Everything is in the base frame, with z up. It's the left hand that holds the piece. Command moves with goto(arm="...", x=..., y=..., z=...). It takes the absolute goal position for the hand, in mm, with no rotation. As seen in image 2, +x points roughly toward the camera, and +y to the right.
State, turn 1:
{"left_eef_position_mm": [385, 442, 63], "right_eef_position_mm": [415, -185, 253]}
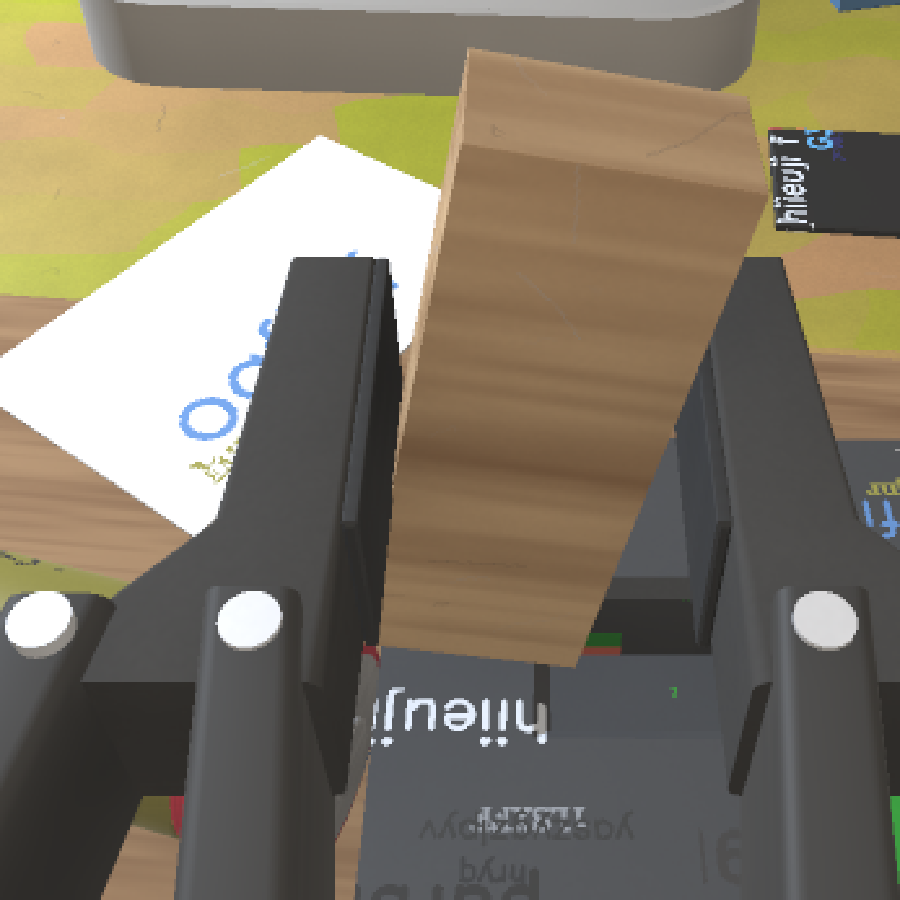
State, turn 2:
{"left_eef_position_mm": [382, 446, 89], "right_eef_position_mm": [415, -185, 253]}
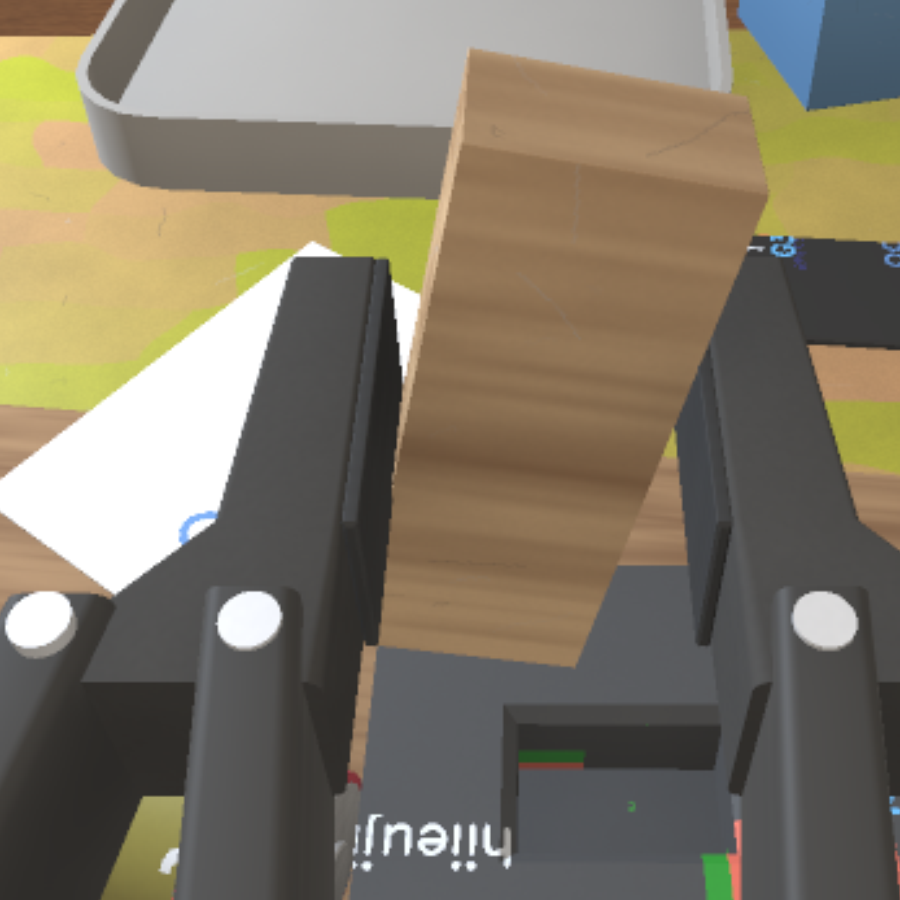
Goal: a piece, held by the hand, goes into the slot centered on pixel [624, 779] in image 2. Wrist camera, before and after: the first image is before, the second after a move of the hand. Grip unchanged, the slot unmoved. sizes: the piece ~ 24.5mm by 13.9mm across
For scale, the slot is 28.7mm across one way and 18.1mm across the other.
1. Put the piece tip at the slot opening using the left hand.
goto(arm="left", x=386, y=465, z=54)
